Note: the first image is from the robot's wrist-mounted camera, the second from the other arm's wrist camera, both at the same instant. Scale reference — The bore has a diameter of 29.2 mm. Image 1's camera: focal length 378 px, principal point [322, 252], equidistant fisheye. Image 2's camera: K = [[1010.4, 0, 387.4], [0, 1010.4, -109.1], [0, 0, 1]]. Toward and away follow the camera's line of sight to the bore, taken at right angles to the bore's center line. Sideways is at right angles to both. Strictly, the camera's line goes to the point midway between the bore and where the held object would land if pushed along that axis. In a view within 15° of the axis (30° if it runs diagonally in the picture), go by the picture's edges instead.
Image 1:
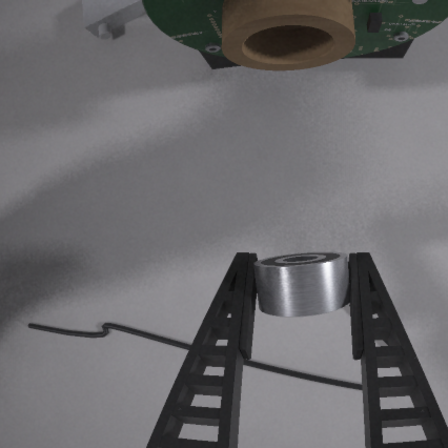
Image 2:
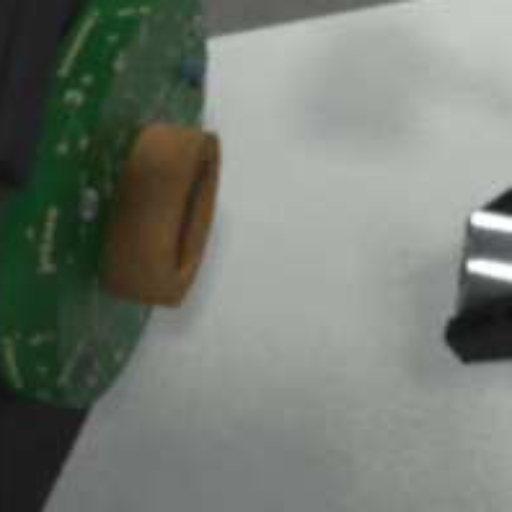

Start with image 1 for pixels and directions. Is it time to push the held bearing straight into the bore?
Yes. It's lined up and straight, so slide it straight in.
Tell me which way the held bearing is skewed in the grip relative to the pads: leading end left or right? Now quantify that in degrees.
Left, 5°
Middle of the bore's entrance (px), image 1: [288, 46]
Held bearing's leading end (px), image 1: [300, 258]
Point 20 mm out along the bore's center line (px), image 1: [291, 103]
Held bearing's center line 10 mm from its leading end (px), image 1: [303, 290]
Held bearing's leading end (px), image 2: [463, 268]
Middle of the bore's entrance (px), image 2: [195, 218]
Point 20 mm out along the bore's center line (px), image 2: [272, 232]
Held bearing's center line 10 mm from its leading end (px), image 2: [504, 276]
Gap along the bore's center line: 68.5 mm
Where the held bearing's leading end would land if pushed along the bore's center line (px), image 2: [195, 217]
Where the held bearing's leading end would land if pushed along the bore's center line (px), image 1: [288, 46]
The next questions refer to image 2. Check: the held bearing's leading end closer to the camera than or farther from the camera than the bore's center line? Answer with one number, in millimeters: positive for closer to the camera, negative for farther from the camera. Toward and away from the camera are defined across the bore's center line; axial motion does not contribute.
0.1
